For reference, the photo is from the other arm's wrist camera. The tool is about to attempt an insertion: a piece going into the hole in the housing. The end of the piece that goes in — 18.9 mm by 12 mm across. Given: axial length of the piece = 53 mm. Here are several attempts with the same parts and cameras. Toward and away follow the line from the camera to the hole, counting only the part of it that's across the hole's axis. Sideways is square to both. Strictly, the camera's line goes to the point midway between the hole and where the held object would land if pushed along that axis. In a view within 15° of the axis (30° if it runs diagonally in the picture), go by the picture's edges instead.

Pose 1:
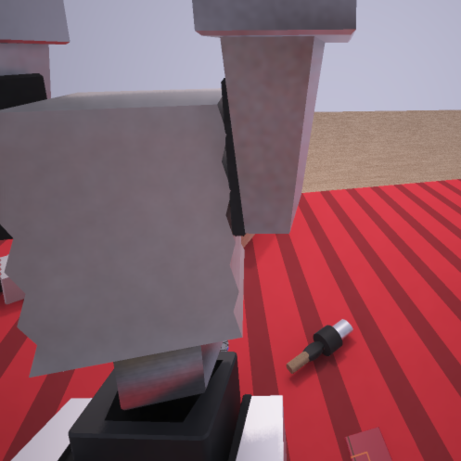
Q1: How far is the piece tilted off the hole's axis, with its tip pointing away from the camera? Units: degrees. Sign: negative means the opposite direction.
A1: 0
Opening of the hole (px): [161, 387]
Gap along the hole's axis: 3.4 mm

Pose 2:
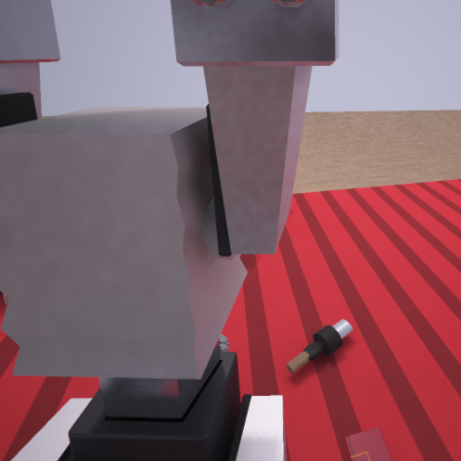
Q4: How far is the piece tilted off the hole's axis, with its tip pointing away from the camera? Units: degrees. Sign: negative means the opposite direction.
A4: 0
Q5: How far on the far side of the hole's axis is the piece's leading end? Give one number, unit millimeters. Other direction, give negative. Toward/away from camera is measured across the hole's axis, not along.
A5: 0.0
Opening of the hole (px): [161, 387]
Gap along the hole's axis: 0.1 mm

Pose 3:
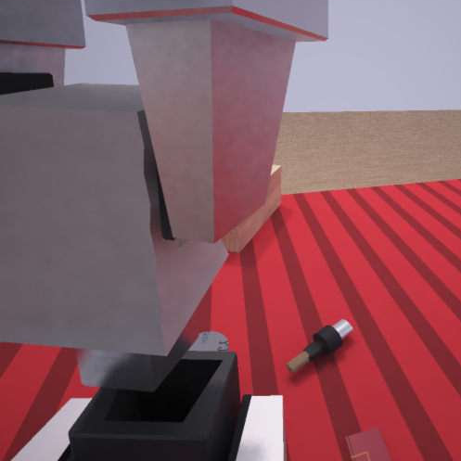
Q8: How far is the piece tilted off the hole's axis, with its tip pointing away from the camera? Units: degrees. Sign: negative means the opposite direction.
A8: 3
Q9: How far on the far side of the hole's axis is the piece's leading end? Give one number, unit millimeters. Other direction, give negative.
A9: 4.7
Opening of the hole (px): [161, 387]
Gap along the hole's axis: 3.9 mm

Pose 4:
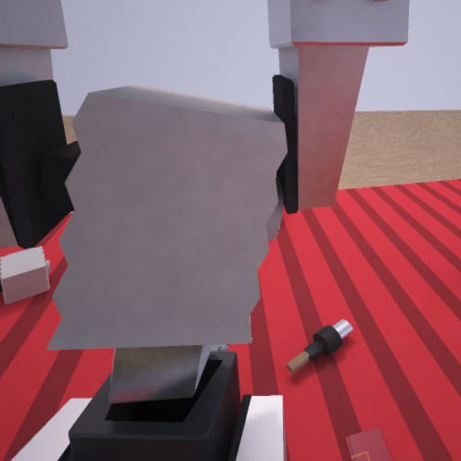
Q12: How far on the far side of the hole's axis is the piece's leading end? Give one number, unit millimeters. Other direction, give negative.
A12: 0.2
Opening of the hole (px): [161, 387]
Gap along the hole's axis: 3.2 mm

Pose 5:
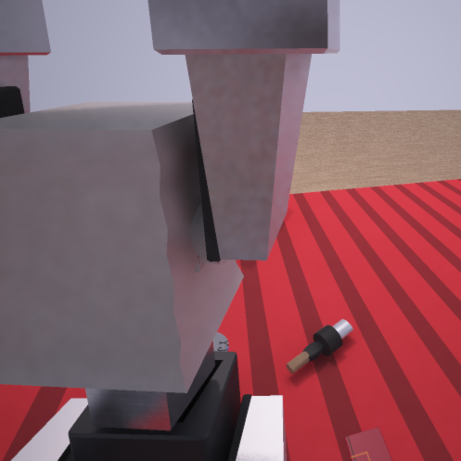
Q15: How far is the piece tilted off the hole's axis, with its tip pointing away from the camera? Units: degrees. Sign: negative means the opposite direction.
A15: 0
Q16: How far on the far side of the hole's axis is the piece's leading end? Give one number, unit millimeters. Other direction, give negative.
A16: -2.2
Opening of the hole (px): [161, 387]
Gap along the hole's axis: 1.4 mm

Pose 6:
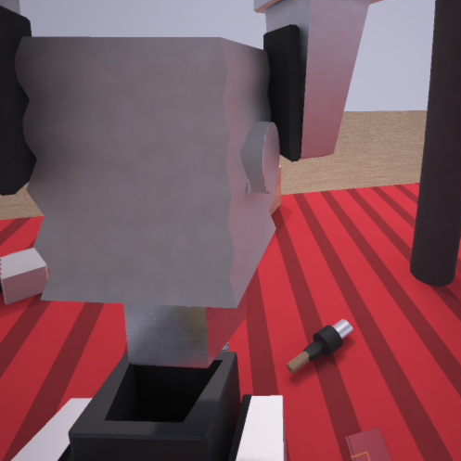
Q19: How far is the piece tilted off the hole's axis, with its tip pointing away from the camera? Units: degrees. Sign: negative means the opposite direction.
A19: -3
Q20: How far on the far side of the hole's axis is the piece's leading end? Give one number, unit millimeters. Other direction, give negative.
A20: -3.9
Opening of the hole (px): [161, 387]
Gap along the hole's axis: 11.6 mm

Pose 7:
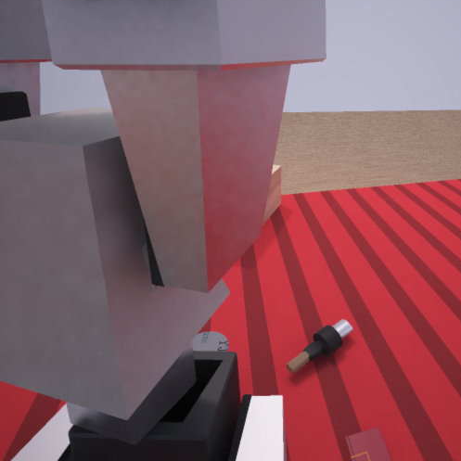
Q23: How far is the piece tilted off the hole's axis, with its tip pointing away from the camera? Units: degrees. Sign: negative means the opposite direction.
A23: 0
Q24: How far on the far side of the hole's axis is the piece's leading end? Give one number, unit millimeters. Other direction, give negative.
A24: -0.2
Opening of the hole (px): [161, 387]
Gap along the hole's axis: 0.2 mm
